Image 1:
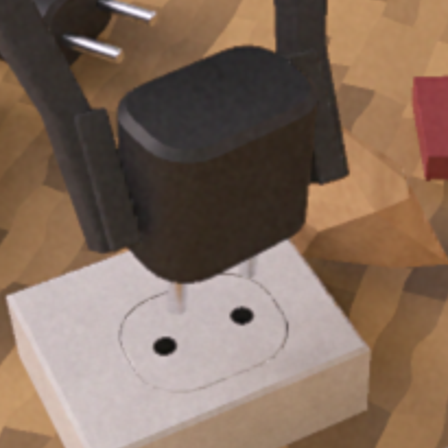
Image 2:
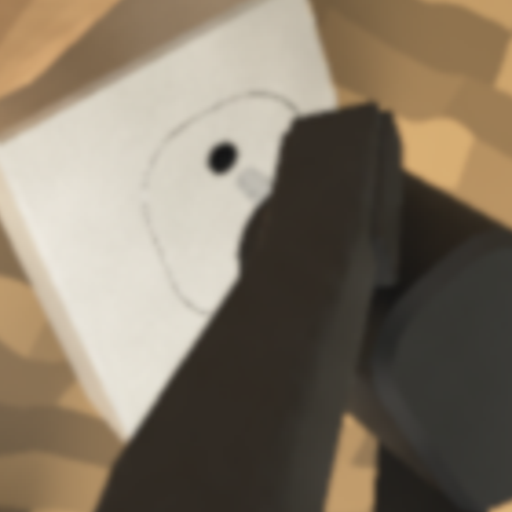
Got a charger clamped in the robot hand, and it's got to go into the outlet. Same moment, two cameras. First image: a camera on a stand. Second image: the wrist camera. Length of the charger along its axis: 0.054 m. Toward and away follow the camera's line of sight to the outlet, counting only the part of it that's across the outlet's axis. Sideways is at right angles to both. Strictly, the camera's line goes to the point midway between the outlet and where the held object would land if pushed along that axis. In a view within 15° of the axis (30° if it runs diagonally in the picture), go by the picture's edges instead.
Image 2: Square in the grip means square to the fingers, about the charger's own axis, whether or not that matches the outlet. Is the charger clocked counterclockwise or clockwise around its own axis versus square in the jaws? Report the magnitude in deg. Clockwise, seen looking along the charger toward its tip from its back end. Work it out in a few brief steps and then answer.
Across its tip, its midline runs from [267, 234] to [288, 216]
Square in the fingers, that would run from [266, 232] to [289, 218]
So it's rolled about 11° counterclockwise
So: counterclockwise, 11°

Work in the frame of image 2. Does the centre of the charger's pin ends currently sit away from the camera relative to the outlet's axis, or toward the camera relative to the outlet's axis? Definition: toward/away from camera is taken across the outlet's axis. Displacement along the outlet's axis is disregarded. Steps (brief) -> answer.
Image 2: tip at [277, 225], outlet at [240, 207]
Image 1: tip at [212, 290], outlet at [203, 330]
Let g be the gap along the axis, d the offset away from image 2's camera, and s the offset downward in image 2
s ≈ -1.3 mm
In image 2 it looks 5.9 mm out along the axis: 0.62 g + 0.78 d = 5.9
In image 1 it looks 8.6 mm out along the axis: 0.64 g - 0.57 d + 0.51 s = 8.6
Solving: g = 12.4 mm, d = -2.3 mm
So: toward

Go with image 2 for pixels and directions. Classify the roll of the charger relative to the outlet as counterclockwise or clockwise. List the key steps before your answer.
Across its tip, its midline runs from [267, 234] to [288, 216]
Matched to the outlet, that would run from [266, 232] to [289, 218]
So it's rolled about 11° counterclockwise
So: counterclockwise

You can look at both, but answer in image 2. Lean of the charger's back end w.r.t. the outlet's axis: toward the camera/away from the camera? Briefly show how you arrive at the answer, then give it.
Tip at [277, 225]
50 mm back along its center line: [482, 370]
If it were straight, that would be at [490, 390]
The difference has a component of 17.5 px toward the camera
At about 5.27 px/mm, that's 17.5 / 5.27 = 3.3 mm
Its back end leans asin(3.3 / 50) = 4° that way, so its tip points away from the camera
So: toward

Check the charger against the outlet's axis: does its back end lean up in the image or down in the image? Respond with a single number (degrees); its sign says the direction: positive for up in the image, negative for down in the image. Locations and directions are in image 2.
1

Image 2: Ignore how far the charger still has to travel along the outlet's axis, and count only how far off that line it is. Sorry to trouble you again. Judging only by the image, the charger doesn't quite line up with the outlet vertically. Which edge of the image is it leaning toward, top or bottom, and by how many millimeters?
Top, 1.3 mm

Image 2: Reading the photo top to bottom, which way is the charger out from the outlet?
Toward the top
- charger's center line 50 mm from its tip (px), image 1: [218, 111]
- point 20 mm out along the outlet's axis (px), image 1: [199, 270]
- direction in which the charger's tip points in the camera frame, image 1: [-0.06, 0.72, 0.69]
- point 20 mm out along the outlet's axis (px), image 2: [308, 262]
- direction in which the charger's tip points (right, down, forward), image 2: [-0.58, -0.26, 0.78]
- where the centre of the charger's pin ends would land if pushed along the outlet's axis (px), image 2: [236, 193]
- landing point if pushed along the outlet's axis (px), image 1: [214, 327]

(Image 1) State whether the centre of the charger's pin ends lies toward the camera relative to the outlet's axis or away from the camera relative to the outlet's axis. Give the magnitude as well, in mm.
away, 0.8 mm

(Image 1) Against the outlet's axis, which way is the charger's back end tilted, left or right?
right
